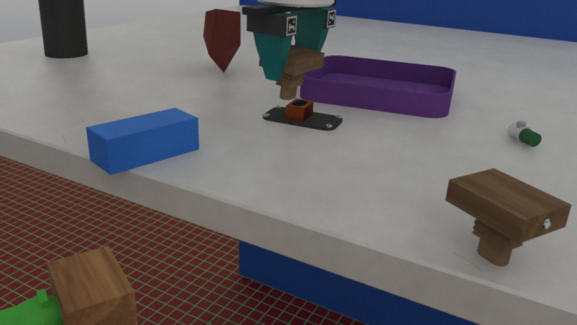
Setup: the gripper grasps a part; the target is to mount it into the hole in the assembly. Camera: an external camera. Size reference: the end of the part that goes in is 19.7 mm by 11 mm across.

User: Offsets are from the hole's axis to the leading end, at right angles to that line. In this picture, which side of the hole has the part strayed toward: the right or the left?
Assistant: It has strayed toward the left.
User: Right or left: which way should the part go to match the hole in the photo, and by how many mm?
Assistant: Right, 12 mm
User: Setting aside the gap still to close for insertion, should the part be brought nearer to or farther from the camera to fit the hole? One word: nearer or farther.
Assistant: farther
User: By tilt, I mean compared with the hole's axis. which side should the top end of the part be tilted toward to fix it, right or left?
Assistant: left
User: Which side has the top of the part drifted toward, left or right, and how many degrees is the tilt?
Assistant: Right, 4.6°
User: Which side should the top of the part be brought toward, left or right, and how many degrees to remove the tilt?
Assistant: Left, 4.6°
